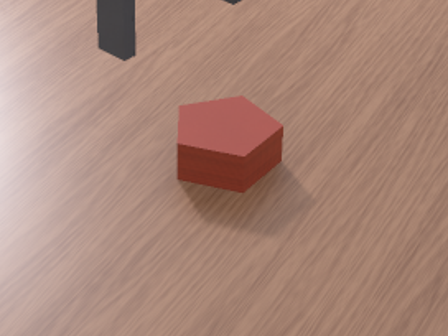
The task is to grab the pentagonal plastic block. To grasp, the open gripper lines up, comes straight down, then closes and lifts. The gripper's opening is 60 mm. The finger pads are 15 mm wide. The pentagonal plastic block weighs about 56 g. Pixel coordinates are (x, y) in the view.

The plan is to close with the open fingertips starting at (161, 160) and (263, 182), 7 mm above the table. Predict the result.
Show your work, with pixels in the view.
Way in: clear.
The fingers overlap it by 17 mm from their tips.
Width at the pads: 45 mm
Once gripped, the pads press on it about 20° from head-on.
Weight: about 56 g
Center of mass: (224, 142), 23 mm horizontally from the middle of where it's gripped
The pads can hold that.
Answer: It's held firmly, and lifts cleanly.
